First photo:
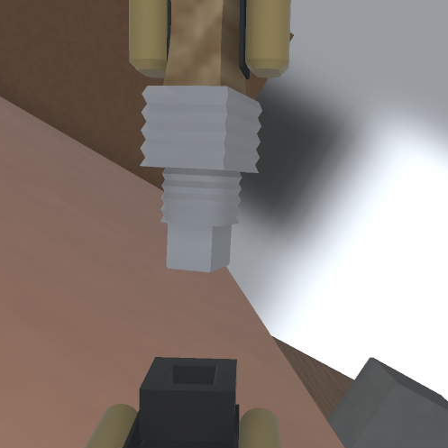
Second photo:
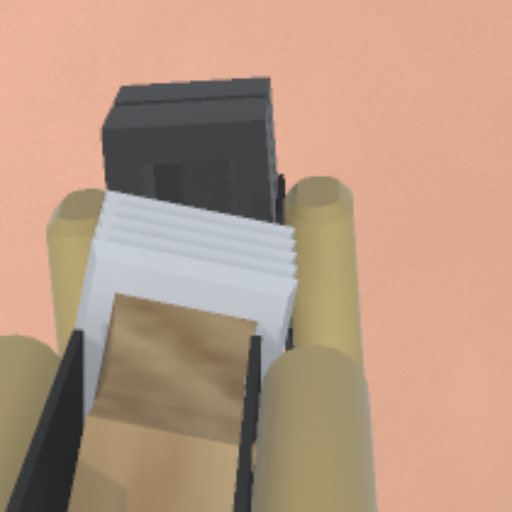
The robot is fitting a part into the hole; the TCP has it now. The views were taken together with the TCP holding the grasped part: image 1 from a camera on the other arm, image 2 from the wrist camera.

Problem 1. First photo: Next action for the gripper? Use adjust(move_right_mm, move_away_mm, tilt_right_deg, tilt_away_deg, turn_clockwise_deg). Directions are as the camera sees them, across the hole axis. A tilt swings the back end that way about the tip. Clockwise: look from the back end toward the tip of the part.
adjust(-1.3, -2.4, -2, 0, -16)

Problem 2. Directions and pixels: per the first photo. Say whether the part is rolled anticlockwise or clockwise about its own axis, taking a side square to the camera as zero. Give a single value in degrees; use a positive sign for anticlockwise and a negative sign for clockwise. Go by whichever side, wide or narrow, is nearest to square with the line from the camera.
-19

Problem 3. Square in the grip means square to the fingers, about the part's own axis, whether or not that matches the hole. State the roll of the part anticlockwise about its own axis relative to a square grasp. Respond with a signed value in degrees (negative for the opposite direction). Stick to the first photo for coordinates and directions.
-11
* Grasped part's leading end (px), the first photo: [198, 266]
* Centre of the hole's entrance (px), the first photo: [191, 373]
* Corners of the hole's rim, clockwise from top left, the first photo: [172, 363], [216, 364], [213, 383], [165, 382]
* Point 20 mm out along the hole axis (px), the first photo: [192, 286]
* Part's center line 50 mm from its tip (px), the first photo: [209, 35]
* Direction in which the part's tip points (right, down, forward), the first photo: [-0.05, 0.99, 0.14]
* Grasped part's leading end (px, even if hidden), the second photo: [183, 266]
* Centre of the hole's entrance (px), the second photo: [190, 219]
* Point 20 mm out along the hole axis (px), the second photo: [177, 276]
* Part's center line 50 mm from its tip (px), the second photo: [156, 476]
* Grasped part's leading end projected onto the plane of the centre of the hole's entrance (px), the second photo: [198, 199]
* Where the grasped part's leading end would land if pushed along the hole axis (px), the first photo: [197, 369]
